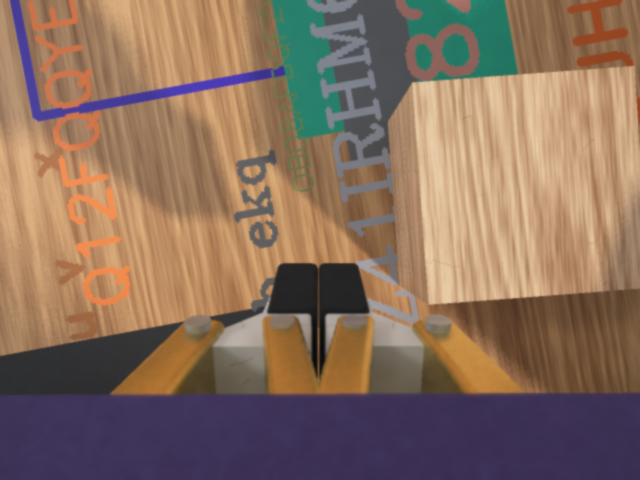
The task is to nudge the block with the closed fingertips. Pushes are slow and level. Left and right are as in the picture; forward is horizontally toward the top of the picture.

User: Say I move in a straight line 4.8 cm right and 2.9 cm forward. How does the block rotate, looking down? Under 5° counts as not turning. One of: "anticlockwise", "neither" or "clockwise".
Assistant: neither
